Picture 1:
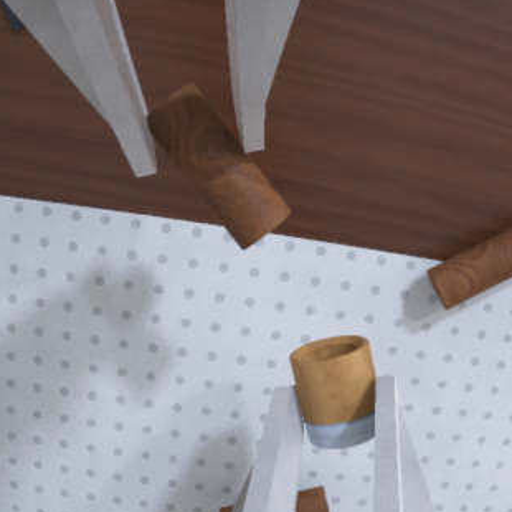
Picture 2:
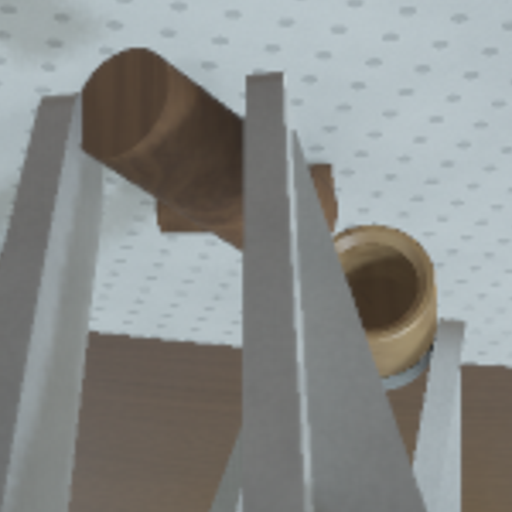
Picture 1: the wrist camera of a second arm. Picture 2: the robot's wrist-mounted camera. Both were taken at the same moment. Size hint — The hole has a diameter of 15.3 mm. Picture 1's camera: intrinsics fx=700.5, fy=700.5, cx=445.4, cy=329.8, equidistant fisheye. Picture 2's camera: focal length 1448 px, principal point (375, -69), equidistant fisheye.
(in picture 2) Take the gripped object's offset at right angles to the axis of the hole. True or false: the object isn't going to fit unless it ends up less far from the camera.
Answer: False

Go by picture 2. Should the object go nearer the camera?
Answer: No

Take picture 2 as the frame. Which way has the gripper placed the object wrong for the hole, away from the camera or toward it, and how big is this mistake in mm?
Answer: Toward the camera, 4 mm.

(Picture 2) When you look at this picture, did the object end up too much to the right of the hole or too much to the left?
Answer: left

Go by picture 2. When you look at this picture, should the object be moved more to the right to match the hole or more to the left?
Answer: right

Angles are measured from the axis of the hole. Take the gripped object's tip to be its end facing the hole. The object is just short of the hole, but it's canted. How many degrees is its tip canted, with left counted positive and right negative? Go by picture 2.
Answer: -26.4°

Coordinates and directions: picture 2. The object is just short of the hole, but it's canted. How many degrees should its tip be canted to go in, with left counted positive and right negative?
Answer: +26.4°
